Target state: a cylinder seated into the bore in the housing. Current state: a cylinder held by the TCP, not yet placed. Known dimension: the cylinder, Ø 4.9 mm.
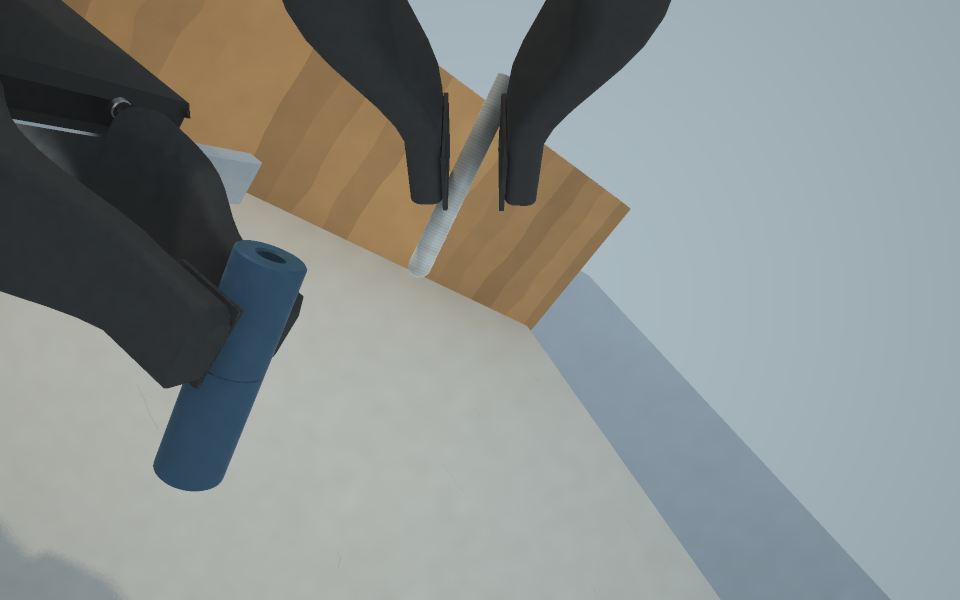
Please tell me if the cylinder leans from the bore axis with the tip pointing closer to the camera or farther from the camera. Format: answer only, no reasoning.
Closer

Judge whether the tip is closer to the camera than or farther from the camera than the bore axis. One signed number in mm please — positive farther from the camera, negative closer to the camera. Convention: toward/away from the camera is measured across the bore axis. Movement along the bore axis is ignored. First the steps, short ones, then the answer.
Tip at [414, 276], bore at [272, 255]
Gap along the axis ≈ 2.0 mm
Pushed straight in, it lands at [411, 284]
Its miss has a component of 25.8 px farther from the camera
Scale that way ≈ 1.37 px/mm
Offset = 25.8 / 1.37 = 18.8 mm
So: 18.8

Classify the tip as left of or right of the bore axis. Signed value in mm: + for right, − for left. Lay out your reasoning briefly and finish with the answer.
Tip at [414, 276], bore at [272, 255]
Gap along the axis ≈ 2.0 mm
Pushed straight in, it lands at [411, 284]
Its miss has a component of 138.1 px right
Scale that way ≈ 5.14 px/mm
Offset = 138.1 / 5.14 = 26.9 mm
So: 26.9

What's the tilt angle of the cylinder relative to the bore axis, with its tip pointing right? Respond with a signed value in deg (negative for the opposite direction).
-2

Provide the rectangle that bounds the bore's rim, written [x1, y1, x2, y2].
[256, 248, 287, 262]

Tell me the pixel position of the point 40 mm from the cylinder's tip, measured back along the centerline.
[496, 104]

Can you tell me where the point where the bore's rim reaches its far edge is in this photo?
[275, 252]

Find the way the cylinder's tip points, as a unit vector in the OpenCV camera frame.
[-0.44, 0.89, 0.14]

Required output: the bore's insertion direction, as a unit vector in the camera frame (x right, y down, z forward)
[-0.42, 0.88, 0.23]

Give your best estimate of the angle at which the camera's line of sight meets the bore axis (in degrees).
73°

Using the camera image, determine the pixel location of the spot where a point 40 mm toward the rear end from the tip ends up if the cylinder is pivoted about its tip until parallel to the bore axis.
[493, 100]
